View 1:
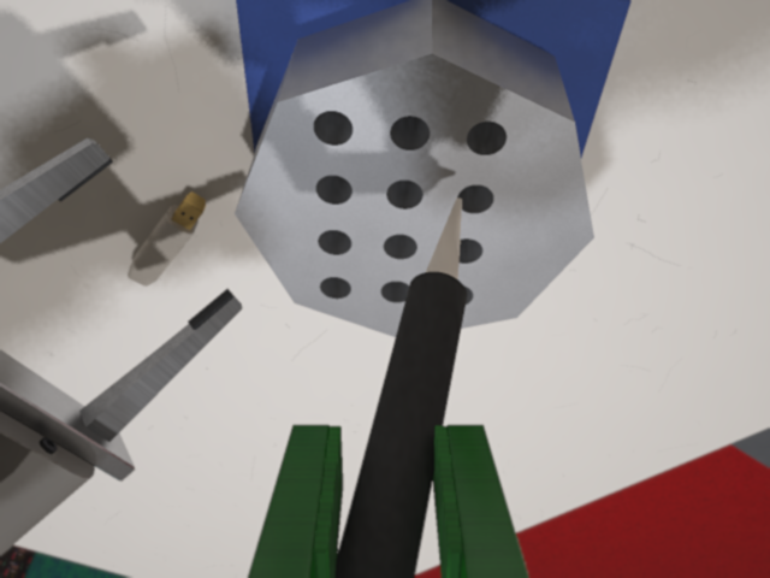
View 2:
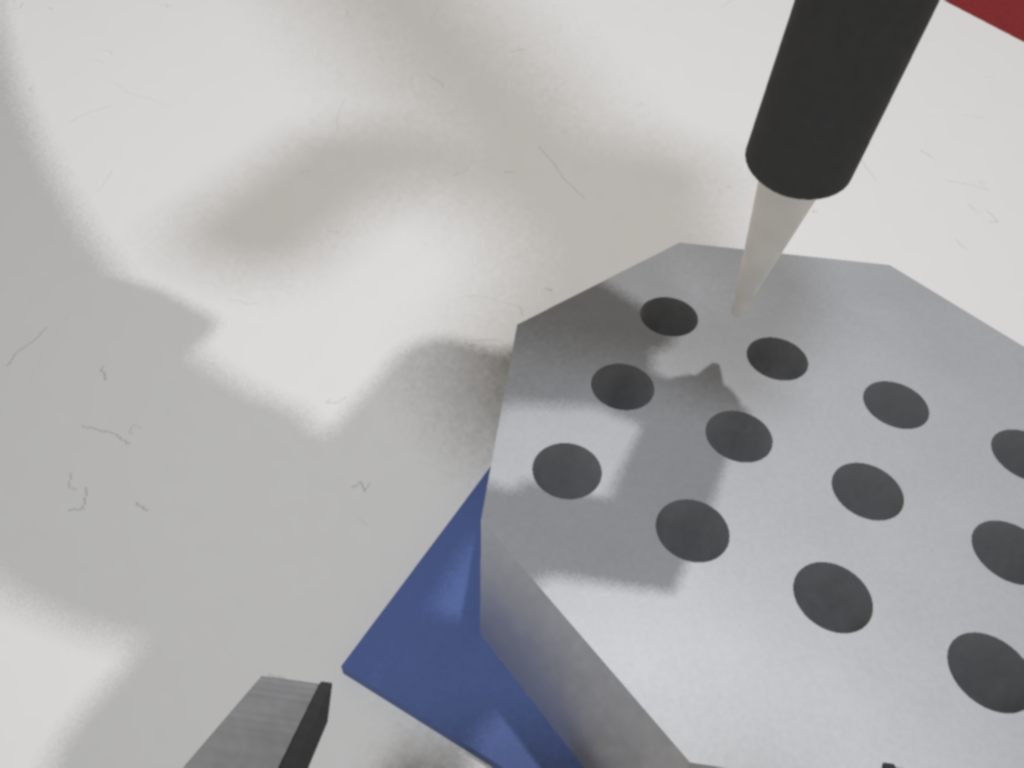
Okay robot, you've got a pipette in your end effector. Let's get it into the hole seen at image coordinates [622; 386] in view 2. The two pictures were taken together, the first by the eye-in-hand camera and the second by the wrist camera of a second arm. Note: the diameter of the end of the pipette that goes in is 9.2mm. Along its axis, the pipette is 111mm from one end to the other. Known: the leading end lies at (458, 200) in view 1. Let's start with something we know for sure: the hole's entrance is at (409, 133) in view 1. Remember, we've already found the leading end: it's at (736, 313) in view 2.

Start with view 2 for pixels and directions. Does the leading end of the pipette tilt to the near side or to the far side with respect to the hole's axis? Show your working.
Leading end at (736, 313)
50 mm back along its center line: (841, 55)
If it were straight, that would be at (833, 14)
The difference has a component of 31.4 px to the near side
At about 3.4 px/mm, that's 31.4 / 3.4 = 9.2 mm
Its back end leans asin(9.2 / 50) = 11° that way, so its leading end points to the far side
Final answer: far side
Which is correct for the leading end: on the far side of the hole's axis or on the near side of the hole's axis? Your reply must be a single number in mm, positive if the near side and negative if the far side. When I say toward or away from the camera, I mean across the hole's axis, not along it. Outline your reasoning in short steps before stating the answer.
View 2: leading end at (736, 313), hole at (622, 386)
View 1: leading end at (458, 200), hole at (409, 133)
Let g be the gap along the axis, d the offset away from view 2's camera, and s the offset to the right in view 2
s ≈ 15.5 mm
In view 2 it looks 16.0 mm out along the axis: 0.69 g + 0.72 d - 0.06 s = 16.0
In view 1 it looks 14.3 mm across the axis (right is positive): 0.99 d + 0.16 s = 14.3
Solving: g = 12.1 mm, d = 11.9 mm
Final answer: -11.9
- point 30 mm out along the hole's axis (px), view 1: (407, 201)
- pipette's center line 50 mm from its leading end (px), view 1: (426, 344)
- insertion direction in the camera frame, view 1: [0.04, -0.71, 0.70]
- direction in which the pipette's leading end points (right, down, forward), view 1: [0.22, -0.74, 0.64]
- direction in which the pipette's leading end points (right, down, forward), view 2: [-0.01, 0.53, 0.85]
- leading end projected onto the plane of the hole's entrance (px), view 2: (720, 362)
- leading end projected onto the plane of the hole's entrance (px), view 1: (457, 174)
